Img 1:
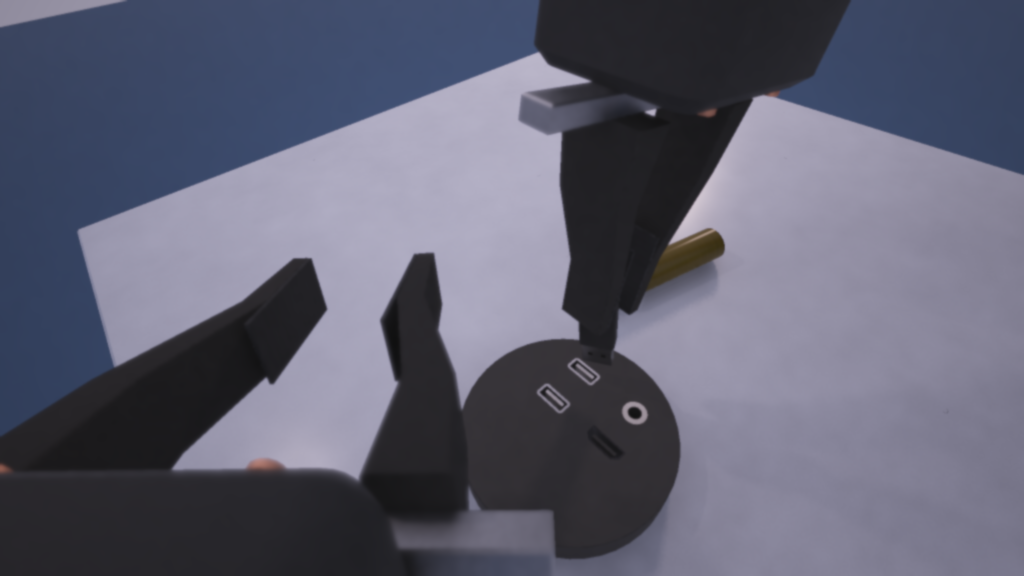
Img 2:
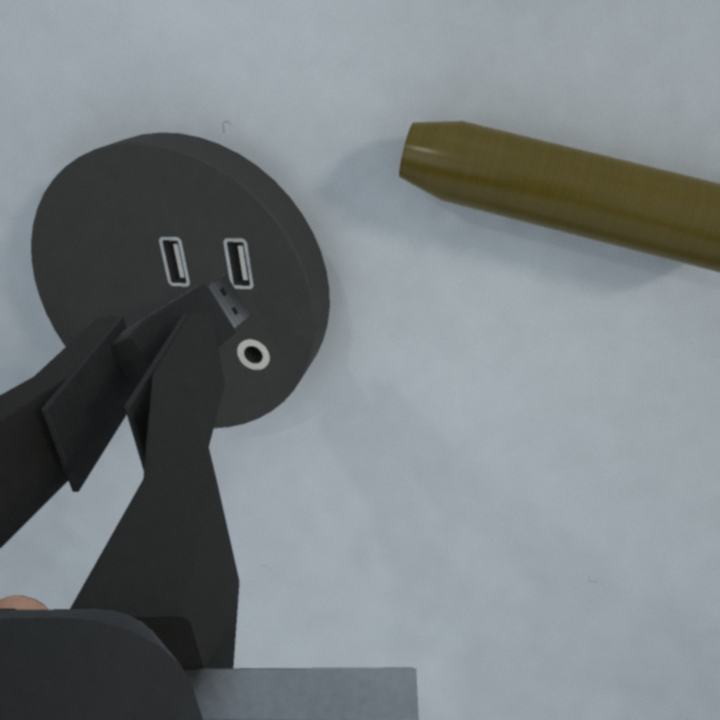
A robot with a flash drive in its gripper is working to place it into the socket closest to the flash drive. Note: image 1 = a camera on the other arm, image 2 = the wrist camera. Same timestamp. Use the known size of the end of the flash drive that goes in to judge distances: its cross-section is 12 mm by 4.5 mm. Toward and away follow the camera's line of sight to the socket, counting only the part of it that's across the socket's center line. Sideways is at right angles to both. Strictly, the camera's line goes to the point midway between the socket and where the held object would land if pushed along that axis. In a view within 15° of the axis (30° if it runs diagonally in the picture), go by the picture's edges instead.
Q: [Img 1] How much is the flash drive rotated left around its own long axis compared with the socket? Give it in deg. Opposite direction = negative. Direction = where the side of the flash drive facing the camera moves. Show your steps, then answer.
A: Across its tip, its midline runs from [583, 356] to [612, 362]
Matched to the socket, that would run from [587, 351] to [609, 367]
So it's rolled about 28° right
Answer: -28
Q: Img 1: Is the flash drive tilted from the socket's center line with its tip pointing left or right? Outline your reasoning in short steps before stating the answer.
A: Tip at [597, 359]
10 mm back along its center line: [598, 343]
If it were straight, that would be at [600, 344]
The difference has a component of 2.1 px left
At about 2.54 px/mm, that's 2.1 / 2.54 = 0.8 mm
Its back end leans asin(0.8 / 10) = 5° that way, so its tip points right
Answer: right
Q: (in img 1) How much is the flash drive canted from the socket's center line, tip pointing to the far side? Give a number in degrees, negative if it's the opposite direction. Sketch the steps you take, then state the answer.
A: If it were straight, the flash drive would be seen about 35° from end-on
It's seen about 37° from end-on
Its back end leans 37 - 35 = 2° to the far side, so its tip points to the near side
Answer: -2
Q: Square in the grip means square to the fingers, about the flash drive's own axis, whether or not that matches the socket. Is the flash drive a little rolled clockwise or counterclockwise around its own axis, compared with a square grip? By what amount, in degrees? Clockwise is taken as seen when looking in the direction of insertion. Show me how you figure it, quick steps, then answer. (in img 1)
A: Across its tip, its midline runs from [583, 356] to [612, 362]
Square in the fingers, that would run from [586, 351] to [609, 366]
So it's rolled about 27° counterclockwise
Answer: counterclockwise, 27°
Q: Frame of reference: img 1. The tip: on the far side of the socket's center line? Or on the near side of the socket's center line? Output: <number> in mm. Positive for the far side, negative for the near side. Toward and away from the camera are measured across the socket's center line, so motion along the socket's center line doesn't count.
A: -0.5
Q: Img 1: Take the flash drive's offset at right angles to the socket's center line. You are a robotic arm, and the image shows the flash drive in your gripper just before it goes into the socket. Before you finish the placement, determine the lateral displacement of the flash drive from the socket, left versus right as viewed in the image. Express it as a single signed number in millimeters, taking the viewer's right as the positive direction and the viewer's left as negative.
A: +5.3 mm
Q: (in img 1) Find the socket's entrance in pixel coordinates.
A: [583, 371]
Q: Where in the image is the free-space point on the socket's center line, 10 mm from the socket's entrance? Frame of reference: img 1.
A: [585, 358]
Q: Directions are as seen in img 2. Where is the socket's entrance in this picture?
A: [238, 264]
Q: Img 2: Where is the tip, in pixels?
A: [232, 297]
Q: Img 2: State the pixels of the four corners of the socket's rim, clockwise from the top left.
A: [226, 241], [243, 241], [250, 286], [233, 285]
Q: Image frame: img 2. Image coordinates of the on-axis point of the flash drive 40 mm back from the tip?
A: [142, 362]
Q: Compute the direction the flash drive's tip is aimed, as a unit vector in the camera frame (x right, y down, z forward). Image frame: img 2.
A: [0.26, -0.40, 0.88]
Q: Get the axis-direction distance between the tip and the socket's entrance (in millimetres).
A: 11.6 mm
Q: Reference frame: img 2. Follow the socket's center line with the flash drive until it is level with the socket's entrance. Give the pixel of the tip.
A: [250, 280]
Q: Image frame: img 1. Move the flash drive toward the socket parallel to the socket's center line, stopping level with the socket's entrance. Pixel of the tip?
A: [595, 374]
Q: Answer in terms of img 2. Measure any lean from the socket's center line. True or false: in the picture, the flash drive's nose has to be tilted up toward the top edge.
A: True
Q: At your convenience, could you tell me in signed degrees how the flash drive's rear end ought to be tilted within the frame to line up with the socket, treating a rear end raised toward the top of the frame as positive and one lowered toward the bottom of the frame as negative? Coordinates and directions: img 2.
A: -5°
